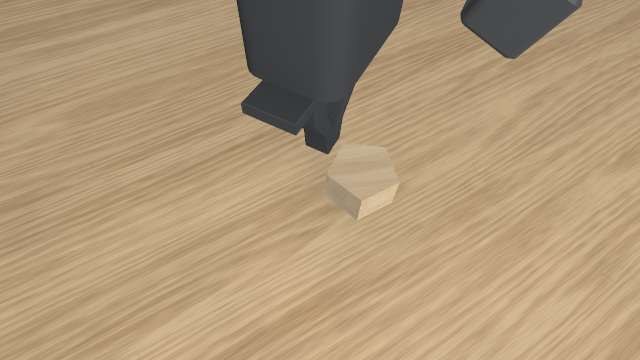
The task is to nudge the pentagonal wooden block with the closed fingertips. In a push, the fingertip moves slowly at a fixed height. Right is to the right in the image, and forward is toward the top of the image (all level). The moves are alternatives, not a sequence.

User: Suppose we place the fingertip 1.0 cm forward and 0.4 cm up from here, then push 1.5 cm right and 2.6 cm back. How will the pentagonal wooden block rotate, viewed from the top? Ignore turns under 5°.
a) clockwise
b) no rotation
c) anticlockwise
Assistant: b

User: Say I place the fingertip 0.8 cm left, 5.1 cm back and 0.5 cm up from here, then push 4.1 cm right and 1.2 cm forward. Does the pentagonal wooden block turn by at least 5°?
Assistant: Yes.

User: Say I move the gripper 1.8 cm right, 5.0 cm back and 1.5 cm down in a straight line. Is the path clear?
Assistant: No

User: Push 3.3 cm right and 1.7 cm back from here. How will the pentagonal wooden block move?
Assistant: It slides, and turns clockwise by about 45° (seen from above).

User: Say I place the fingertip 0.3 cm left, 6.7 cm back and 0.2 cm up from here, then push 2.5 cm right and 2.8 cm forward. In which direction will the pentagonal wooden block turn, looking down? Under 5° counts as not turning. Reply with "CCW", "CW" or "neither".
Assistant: CCW

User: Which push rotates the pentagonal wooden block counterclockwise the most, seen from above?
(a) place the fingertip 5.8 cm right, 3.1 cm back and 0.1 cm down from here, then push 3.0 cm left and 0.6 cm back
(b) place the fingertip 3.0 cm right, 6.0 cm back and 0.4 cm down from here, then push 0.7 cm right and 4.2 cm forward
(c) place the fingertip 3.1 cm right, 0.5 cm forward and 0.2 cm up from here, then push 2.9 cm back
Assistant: (b)
